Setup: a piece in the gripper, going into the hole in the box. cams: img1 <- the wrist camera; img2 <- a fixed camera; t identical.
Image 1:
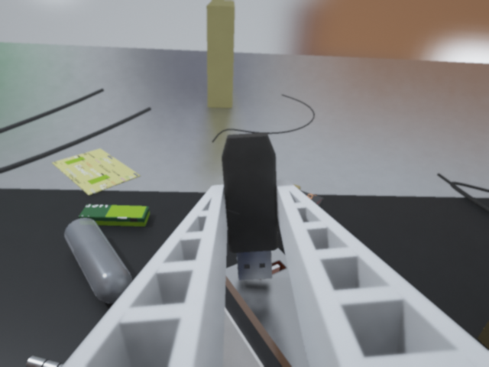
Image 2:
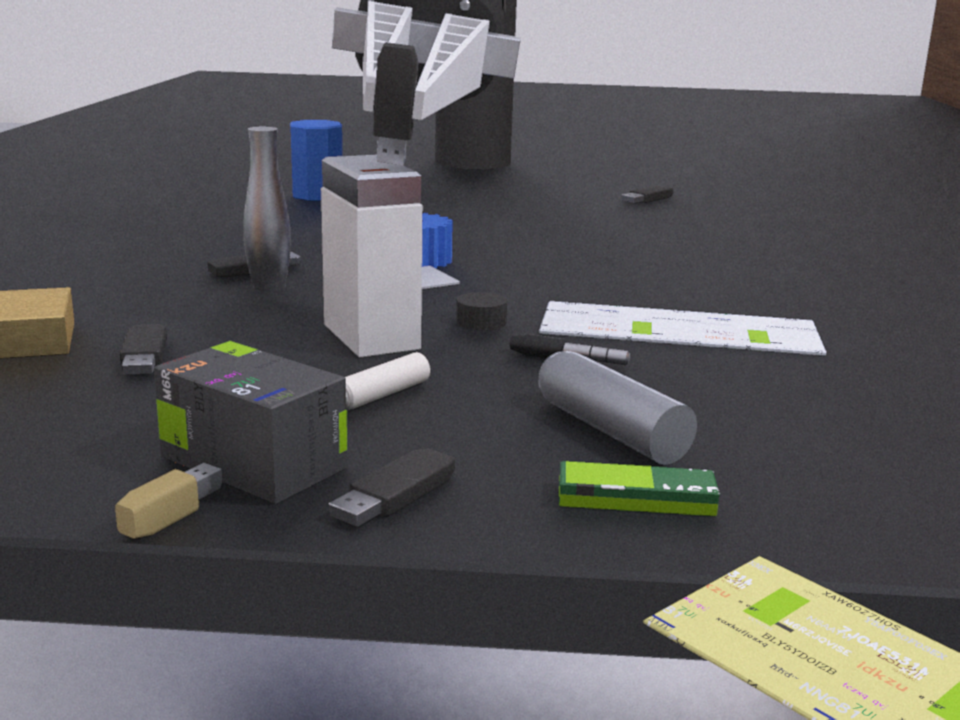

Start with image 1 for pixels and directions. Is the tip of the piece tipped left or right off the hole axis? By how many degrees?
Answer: 7.0° right
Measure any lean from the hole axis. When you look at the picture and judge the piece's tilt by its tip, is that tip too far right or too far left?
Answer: The tip is too far right.
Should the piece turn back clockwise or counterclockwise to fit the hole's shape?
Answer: counterclockwise
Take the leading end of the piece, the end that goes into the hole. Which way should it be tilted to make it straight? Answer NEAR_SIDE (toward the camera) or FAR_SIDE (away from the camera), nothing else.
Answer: FAR_SIDE
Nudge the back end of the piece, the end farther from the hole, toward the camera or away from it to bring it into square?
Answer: Toward the camera
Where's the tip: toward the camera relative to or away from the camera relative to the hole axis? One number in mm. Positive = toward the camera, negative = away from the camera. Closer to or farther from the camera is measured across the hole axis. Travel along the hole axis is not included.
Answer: 6.8
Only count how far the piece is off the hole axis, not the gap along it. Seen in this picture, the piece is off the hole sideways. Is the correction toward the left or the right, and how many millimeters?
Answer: Toward the right, 5.3 mm
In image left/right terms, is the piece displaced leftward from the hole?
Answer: Yes
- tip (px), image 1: [254, 276]
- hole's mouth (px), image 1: [270, 269]
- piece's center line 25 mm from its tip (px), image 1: [251, 212]
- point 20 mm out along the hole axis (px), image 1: [274, 227]
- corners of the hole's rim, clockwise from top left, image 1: [252, 271], [279, 260], [286, 268], [259, 280]
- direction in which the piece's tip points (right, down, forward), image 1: [0.05, 0.94, 0.33]
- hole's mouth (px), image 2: [374, 170]
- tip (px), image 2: [390, 161]
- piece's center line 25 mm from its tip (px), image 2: [394, 106]
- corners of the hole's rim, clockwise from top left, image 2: [359, 170], [385, 168], [389, 170], [363, 172]
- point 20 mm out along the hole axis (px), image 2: [374, 123]
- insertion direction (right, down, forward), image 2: [-0.03, 0.94, 0.35]
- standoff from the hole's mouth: 2.8 mm
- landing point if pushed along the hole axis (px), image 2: [390, 168]
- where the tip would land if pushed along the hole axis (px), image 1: [254, 281]
